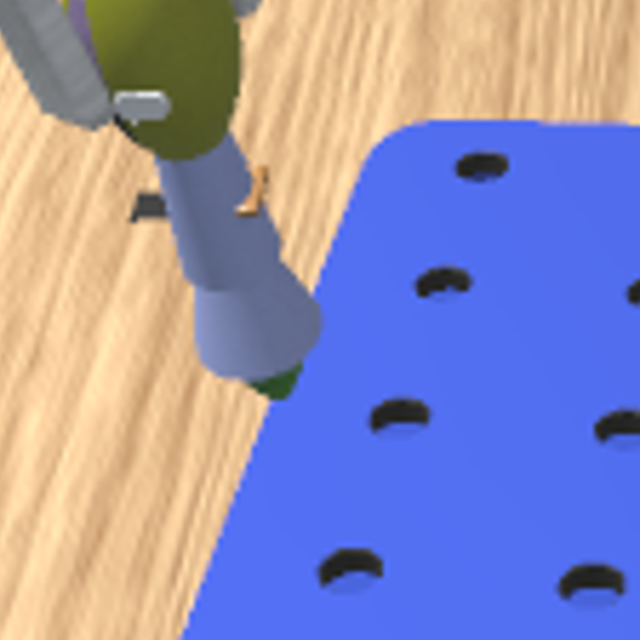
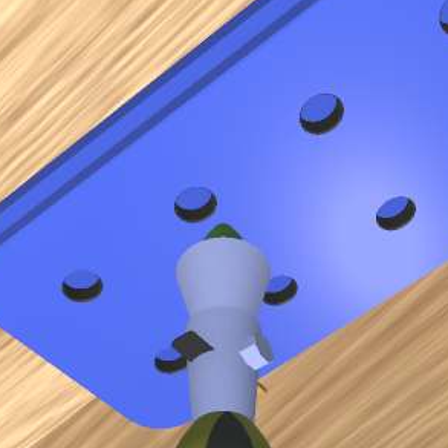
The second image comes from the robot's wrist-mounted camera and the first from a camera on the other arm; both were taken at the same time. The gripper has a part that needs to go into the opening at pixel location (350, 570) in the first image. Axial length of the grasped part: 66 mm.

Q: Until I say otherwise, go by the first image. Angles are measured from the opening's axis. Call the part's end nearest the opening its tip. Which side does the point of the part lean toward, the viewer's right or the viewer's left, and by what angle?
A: The viewer's right, 7°

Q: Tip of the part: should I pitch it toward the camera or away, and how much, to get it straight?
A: Toward, 8°

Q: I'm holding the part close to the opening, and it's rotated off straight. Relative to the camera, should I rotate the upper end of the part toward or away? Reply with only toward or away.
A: away

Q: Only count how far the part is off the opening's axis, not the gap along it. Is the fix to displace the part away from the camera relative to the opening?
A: No

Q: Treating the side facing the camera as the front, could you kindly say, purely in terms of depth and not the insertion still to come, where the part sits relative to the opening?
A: Behind it

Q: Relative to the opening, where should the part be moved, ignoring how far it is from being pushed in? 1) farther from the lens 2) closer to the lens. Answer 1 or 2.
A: 2

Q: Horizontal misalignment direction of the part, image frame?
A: left

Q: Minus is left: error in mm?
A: -4.2 mm

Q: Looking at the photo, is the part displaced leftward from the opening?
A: Yes
